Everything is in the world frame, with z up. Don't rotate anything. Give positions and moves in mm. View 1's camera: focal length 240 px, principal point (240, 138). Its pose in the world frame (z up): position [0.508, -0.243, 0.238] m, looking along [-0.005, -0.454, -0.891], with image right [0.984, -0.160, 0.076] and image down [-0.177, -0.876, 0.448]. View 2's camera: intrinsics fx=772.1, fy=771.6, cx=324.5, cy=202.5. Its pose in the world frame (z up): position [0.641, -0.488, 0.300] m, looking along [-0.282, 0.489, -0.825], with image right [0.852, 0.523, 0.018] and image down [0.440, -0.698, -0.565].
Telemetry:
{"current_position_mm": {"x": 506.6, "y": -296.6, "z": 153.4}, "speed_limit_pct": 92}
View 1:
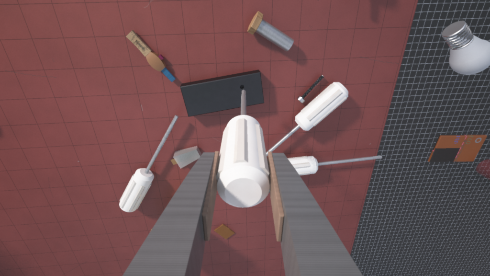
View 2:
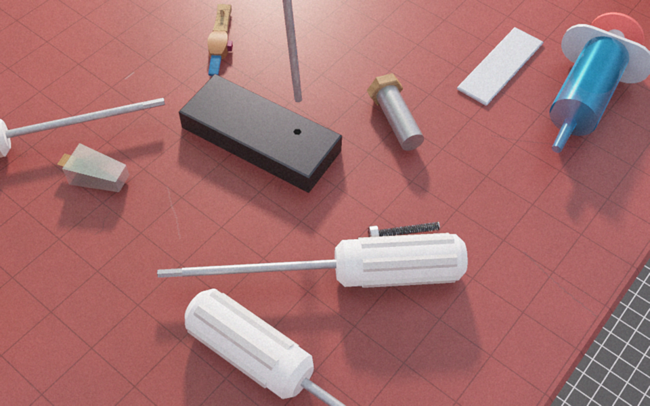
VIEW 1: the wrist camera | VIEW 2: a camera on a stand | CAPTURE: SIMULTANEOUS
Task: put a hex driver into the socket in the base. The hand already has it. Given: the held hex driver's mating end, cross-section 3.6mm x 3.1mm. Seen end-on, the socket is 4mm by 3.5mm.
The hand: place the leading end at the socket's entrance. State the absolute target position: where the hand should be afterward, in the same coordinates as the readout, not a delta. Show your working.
Now at {"x": 506.6, "y": -296.6, "z": 153.4}
Move by {"x": 0.0, "y": -1.3, "z": -20.2}
x: 506.6 + 0.0 = 506.6
y: -296.6 - 1.3 = -297.9
z: 153.4 - 20.2 = 133.2
Answer: {"x": 506.6, "y": -297.9, "z": 133.2}
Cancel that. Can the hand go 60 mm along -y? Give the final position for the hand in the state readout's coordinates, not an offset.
{"x": 506.6, "y": -356.6, "z": 153.4}
